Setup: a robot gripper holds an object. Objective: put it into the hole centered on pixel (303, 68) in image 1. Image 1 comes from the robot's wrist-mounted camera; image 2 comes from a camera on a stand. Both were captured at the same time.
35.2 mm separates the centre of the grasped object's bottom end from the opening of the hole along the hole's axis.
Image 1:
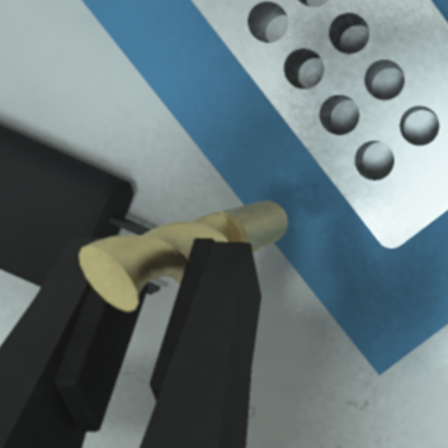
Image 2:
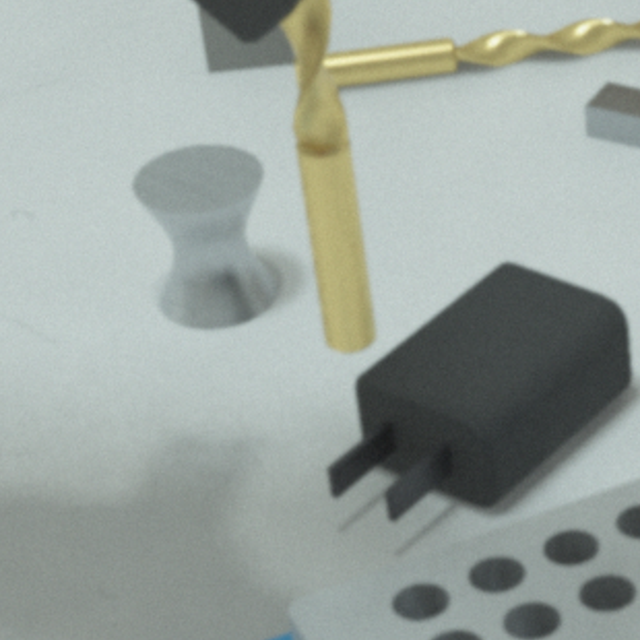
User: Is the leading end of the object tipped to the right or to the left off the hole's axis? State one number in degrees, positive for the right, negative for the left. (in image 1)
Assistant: -0.3
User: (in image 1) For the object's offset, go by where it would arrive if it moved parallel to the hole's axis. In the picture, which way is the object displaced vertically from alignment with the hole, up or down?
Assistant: Down
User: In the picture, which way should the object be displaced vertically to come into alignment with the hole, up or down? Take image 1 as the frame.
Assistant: Up
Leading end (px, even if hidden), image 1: (267, 221)
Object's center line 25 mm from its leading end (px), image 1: (235, 233)
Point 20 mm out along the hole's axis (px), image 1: (287, 58)
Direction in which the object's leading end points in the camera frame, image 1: [-0.01, -0.12, 0.99]
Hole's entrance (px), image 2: (571, 547)
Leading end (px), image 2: (351, 341)
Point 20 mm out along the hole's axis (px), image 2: (562, 444)
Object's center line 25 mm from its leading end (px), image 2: (330, 198)
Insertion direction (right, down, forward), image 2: [0.02, 0.78, 0.62]
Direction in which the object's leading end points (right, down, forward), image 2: [0.02, 0.78, 0.63]
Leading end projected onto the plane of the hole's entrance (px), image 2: (378, 526)
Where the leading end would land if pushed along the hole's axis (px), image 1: (299, 210)
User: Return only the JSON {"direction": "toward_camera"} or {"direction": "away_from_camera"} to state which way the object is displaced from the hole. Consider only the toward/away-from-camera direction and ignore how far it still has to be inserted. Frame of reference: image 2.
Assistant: {"direction": "away_from_camera"}
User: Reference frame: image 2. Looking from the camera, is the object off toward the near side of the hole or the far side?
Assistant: Far side
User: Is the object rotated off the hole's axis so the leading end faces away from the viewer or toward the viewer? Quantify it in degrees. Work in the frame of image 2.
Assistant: 0.3 degrees away
